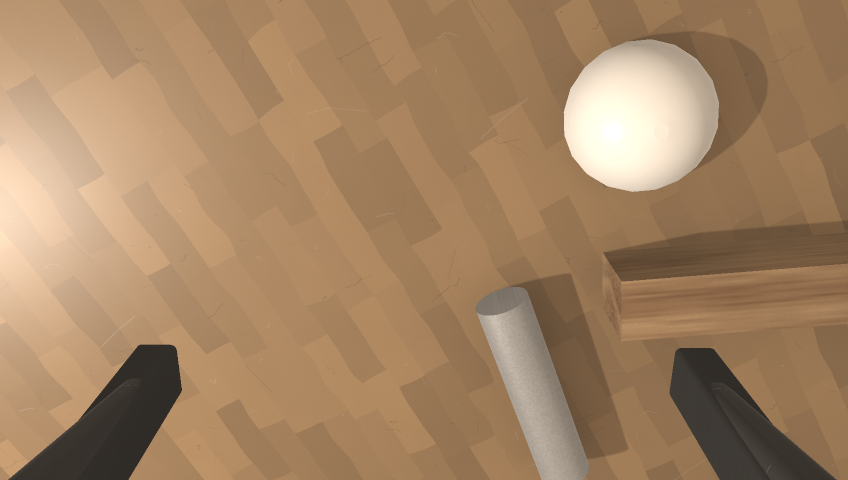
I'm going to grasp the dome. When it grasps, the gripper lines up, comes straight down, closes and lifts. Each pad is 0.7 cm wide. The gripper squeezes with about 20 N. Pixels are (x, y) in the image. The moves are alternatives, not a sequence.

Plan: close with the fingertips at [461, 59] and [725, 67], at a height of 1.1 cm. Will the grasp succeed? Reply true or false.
false

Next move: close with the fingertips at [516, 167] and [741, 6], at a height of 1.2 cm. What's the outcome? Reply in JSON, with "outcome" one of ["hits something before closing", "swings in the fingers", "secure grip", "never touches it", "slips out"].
{"outcome": "slips out"}

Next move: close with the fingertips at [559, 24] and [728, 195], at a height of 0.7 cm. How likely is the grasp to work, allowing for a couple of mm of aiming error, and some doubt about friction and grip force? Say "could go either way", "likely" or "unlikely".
likely
